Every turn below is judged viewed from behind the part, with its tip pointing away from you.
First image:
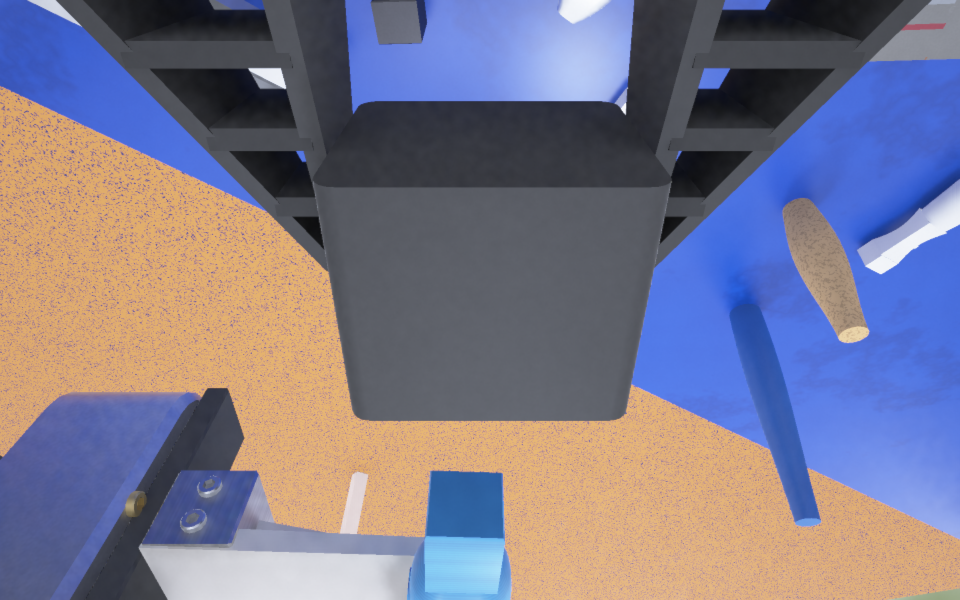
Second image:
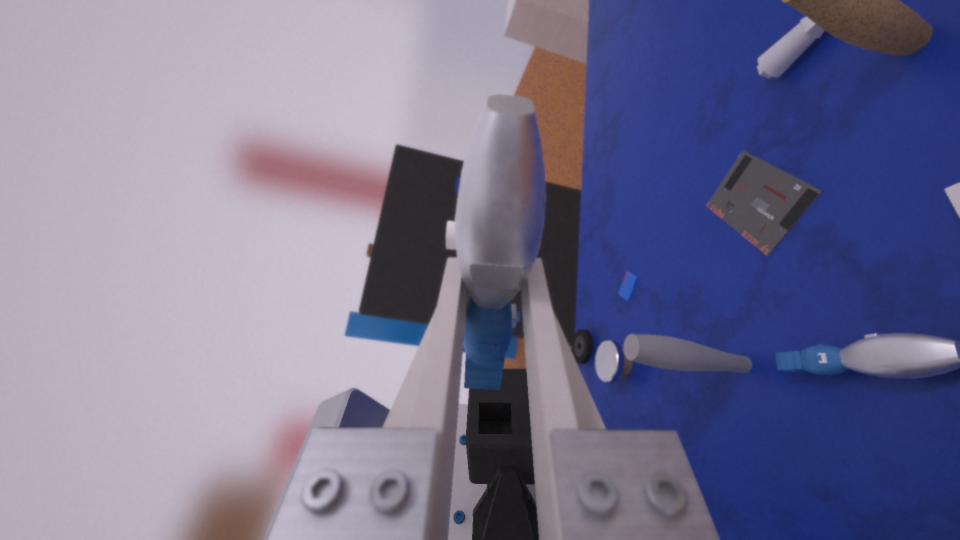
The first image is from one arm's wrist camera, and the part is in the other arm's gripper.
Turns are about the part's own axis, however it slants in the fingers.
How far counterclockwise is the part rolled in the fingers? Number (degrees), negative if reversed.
0
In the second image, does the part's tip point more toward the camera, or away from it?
Away
